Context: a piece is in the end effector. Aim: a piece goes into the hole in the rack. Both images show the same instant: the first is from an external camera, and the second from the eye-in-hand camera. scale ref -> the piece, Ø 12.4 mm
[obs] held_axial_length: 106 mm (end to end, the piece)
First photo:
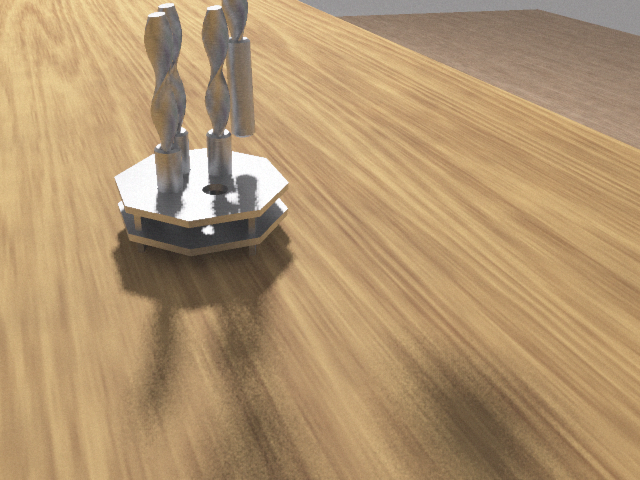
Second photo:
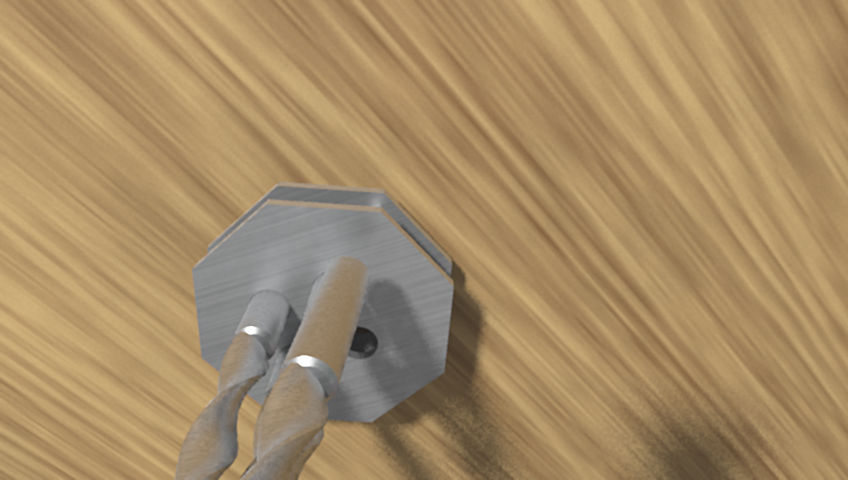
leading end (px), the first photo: (243, 134)
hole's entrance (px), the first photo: (215, 189)
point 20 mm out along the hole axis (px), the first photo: (213, 150)
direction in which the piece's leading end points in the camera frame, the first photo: [0.01, 0.88, 0.47]
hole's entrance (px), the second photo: (358, 343)
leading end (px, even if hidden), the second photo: (348, 274)
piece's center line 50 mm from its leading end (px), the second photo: (304, 392)
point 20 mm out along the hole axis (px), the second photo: (351, 383)
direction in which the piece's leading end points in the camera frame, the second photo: [0.06, -0.43, 0.90]
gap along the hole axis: 16.3 mm
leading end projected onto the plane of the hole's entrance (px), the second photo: (354, 247)
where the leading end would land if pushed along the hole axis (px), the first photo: (243, 163)
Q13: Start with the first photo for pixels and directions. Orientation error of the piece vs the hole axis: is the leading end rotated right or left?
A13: right
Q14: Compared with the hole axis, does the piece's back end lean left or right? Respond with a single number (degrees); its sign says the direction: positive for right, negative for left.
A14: -2.8
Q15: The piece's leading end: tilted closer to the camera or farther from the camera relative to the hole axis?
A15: closer
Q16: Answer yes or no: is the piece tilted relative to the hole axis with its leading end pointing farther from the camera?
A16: no
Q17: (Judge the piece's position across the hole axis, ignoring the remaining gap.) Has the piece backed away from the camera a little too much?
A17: Yes
